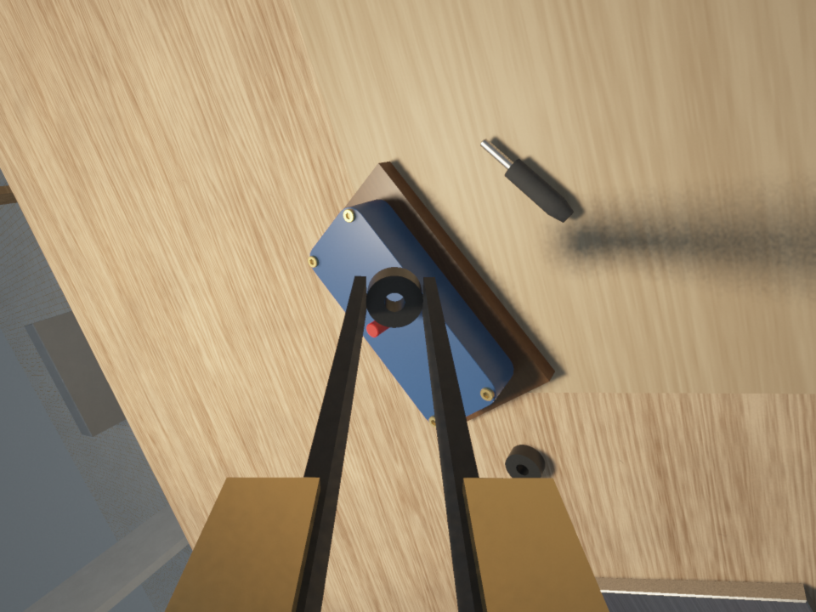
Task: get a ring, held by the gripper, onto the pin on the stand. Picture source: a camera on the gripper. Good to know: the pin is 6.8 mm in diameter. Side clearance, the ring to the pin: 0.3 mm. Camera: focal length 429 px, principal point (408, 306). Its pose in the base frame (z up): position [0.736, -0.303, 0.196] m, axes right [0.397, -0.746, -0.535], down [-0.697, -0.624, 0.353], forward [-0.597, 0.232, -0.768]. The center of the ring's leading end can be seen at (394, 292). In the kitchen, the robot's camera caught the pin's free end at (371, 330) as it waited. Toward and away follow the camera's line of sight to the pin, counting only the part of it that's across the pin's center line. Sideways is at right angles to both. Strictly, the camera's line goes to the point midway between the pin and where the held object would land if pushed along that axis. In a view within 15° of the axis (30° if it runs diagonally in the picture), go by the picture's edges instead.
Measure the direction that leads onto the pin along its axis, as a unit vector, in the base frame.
[0.00, 0.00, -1.00]

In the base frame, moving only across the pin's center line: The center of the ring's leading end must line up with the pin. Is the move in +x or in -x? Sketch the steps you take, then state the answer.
Move down in the image ≈ 8.4 mm, along [-0.39, -0.92, 0.00]
Move away from the camera ≈ 33.5 mm, along [-0.92, 0.39, 0.00]
x: 8.4 × -0.39 + 33.5 × -0.92 = -34.1 mm
Final answer: -x

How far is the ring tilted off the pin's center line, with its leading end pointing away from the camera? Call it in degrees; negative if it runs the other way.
27

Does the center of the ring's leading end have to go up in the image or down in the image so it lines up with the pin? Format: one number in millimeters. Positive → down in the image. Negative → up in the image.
8.4

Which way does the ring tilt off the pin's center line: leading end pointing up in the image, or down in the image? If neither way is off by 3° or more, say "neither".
Up

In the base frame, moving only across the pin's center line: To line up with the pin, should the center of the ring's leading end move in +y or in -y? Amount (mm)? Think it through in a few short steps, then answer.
Move down in the image ≈ 8.4 mm, along [-0.39, -0.92, 0.00]
Move away from the camera ≈ 33.5 mm, along [-0.92, 0.39, 0.00]
y: 8.4 × -0.92 + 33.5 × 0.39 = 5.3 mm
Final answer: 5.3 mm +y

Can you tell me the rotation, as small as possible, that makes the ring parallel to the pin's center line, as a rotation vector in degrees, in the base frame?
[-30, -16, 0]

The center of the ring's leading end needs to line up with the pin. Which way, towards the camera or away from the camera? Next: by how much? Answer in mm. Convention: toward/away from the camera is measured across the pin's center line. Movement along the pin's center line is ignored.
33.5 mm away

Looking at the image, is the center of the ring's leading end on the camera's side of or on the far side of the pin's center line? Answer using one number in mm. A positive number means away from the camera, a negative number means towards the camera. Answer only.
-33.5
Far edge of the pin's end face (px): (368, 333)
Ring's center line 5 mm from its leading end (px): (394, 297)
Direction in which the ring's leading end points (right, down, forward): [-0.02, -0.42, 0.91]
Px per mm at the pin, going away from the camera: 1.6
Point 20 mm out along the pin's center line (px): (342, 350)
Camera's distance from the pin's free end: 19.3 cm
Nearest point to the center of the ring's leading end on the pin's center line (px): (355, 341)
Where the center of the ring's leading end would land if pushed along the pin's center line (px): (411, 282)
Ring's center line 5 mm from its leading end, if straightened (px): (387, 296)
